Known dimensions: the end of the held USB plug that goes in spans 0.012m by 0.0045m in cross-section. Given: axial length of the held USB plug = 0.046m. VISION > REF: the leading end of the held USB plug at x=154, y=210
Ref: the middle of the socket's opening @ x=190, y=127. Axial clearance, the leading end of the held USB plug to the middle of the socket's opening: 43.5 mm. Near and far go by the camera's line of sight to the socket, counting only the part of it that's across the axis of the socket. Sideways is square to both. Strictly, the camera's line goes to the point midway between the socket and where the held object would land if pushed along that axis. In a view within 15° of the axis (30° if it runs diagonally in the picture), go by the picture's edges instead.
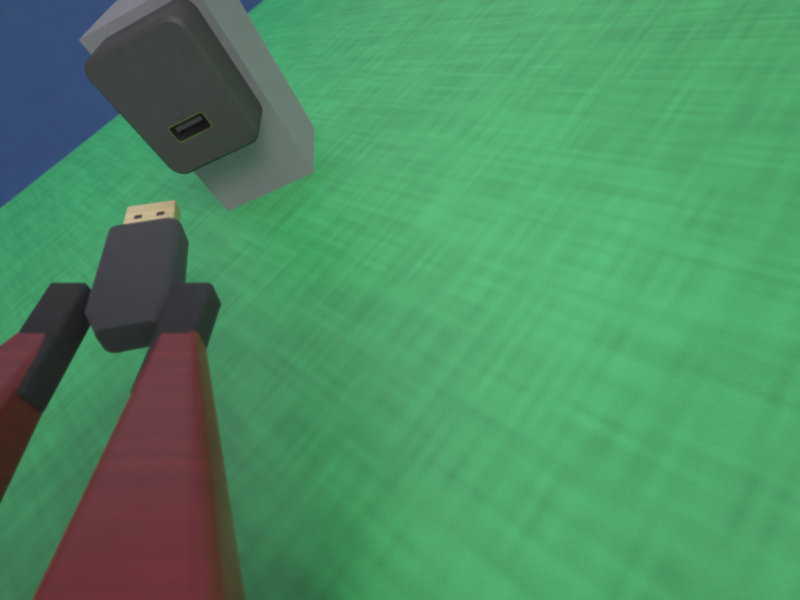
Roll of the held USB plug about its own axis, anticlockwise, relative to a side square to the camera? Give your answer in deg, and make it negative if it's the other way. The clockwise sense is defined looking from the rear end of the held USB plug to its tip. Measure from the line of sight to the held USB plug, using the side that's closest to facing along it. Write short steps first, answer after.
Across its tip, its midline runs from x=130, y=213 to x=178, y=206
Square to the camera, that would run from x=129, y=204 to x=179, y=215
So it's rolled about 27° anticlockwise
Answer: +27
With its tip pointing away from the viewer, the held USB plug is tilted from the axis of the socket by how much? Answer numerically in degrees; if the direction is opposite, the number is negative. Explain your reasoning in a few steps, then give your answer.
If it were straight, the held USB plug would be seen about 40° from end-on
It's seen about 34° from end-on
Its rear end leans 40 - 34 = 6° toward the viewer, so its tip points away from the viewer
Answer: +6
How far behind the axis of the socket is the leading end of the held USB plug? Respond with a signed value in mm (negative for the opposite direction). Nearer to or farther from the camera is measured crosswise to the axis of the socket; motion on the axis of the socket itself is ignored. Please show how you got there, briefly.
Tip at x=154, y=210, socket at x=190, y=127
Gap along the axis ≈ 43.5 mm
Pushed straight in, it lands at x=185, y=130
Its miss has a component of 4.6 px away from the viewer
Scale that way ≈ 2.68 px/mm
Offset = 4.6 / 2.68 = 1.7 mm
Answer: +1.7
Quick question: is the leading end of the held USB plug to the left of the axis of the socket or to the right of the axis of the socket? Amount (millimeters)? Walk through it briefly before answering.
Tip at x=154, y=210, socket at x=190, y=127
Gap along the axis ≈ 43.5 mm
Pushed straight in, it lands at x=185, y=130
Its miss has a component of 3.5 px to the left
Scale that way ≈ 3.52 px/mm
Offset = 3.5 / 3.52 = 1.0 mm
Answer: left, 1.0 mm
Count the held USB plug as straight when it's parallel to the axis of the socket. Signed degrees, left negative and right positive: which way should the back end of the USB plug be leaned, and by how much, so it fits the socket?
-5°
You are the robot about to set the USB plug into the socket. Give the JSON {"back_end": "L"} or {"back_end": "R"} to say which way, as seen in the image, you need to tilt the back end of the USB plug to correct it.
{"back_end": "L"}
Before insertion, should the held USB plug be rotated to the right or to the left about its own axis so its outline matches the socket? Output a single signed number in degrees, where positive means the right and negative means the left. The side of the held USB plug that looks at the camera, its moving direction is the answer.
-22
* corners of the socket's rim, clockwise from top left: x=168, y=128, x=201, y=112, x=212, y=126, x=179, y=142
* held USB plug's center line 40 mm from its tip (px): x=135, y=317
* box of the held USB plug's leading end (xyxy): [127, 199, 181, 221]
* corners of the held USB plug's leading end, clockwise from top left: x=127, y=206, x=175, y=199, x=181, y=213, x=134, y=221
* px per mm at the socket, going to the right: 3.5
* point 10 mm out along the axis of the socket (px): x=184, y=143
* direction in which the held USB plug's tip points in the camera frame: [-0.26, -0.68, 0.69]
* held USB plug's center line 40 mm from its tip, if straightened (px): x=110, y=326
